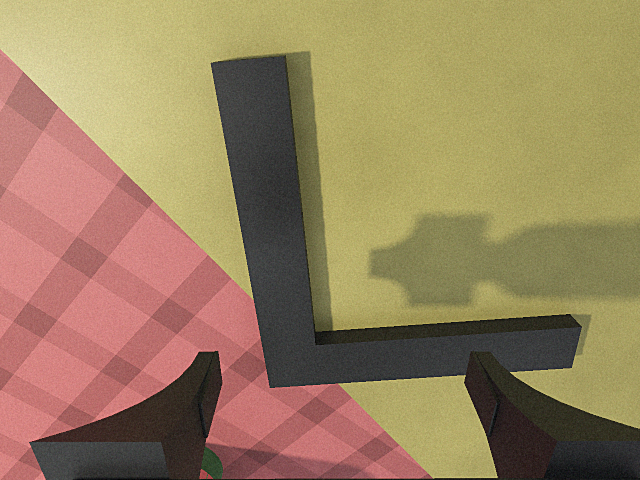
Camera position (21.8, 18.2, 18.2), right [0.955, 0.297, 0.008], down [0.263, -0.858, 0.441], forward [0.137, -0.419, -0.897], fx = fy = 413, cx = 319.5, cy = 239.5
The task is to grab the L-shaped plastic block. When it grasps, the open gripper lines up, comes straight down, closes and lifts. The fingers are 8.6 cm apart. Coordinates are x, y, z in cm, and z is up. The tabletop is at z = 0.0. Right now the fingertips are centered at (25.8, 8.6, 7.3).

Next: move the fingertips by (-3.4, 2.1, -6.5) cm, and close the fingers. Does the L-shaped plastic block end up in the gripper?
Yes

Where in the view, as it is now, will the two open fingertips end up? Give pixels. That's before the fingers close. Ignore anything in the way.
(184, 215) and (372, 216)
